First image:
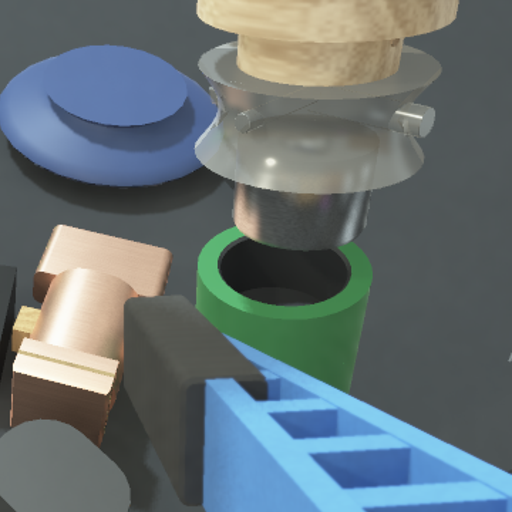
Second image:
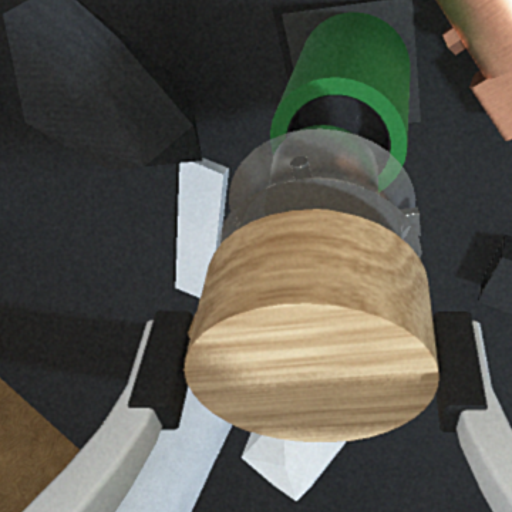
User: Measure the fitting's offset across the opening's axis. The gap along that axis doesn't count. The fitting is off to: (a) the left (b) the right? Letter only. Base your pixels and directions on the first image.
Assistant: b
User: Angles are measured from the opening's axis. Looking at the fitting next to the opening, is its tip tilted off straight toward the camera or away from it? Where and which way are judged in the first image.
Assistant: Its tip is tilted off toward the camera.
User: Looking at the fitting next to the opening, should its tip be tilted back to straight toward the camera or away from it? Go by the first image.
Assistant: Its tip should be tilted back away from the camera.
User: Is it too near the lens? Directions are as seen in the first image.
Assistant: Yes
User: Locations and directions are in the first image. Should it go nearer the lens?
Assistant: No
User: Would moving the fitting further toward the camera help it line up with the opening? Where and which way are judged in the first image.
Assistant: No
